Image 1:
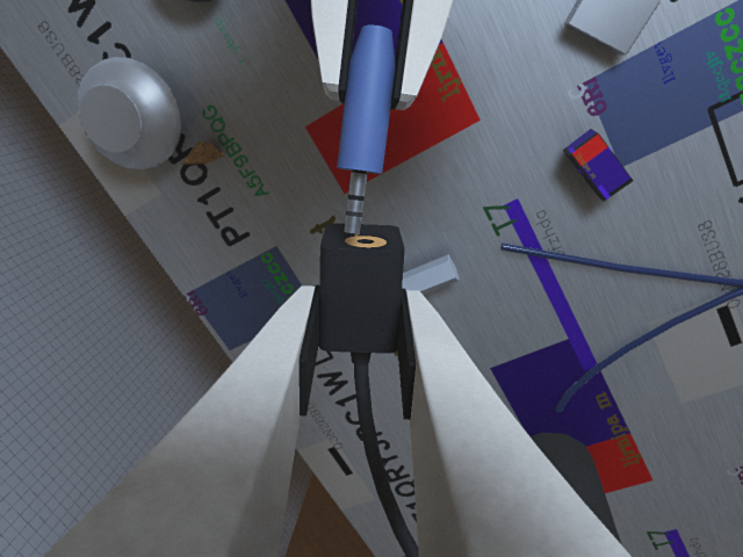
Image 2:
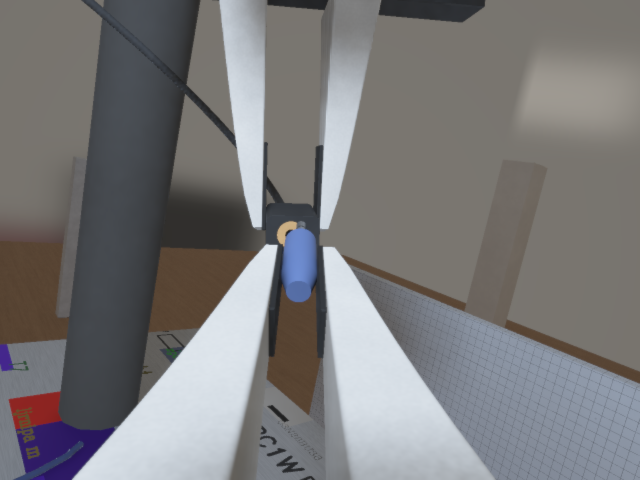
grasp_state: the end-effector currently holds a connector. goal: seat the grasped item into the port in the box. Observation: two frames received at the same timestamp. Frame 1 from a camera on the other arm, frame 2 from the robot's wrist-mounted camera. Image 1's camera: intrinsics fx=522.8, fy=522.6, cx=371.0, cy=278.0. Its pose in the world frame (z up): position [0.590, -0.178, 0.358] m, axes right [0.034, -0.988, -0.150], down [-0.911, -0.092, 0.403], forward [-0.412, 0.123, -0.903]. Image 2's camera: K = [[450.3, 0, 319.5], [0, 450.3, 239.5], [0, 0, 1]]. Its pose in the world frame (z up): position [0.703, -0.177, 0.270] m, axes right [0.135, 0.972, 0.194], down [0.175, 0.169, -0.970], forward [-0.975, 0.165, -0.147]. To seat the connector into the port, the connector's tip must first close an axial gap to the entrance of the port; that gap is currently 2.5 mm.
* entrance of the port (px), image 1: x=365, y=241
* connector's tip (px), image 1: x=351, y=235
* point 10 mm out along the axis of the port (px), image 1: x=367, y=198
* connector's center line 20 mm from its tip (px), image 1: x=362, y=142
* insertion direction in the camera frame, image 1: [-0.05, 0.94, 0.34]
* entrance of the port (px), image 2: x=290, y=234
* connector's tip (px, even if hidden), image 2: x=301, y=225
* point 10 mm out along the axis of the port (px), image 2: x=292, y=242
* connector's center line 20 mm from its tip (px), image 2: x=300, y=251
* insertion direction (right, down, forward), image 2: [-0.12, -0.25, 0.96]
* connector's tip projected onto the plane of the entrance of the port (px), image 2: x=300, y=223
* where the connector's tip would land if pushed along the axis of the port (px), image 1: x=351, y=245

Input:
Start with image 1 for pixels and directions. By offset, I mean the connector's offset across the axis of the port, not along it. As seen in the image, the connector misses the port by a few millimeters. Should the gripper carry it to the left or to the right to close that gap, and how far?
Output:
To the right, 3.2 mm

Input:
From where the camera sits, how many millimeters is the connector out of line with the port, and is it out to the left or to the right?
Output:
3.2 mm, to the left

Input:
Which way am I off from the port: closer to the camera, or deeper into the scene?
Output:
Closer to the camera.

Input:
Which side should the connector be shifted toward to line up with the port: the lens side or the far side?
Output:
the far side

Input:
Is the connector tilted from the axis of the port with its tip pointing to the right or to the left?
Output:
left

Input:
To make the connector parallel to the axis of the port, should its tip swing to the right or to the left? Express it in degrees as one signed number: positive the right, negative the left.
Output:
+5

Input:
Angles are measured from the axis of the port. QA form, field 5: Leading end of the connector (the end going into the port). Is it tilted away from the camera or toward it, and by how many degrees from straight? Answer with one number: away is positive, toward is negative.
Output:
-11°

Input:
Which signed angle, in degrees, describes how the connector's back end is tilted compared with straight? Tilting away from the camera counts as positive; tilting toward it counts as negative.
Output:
+11°
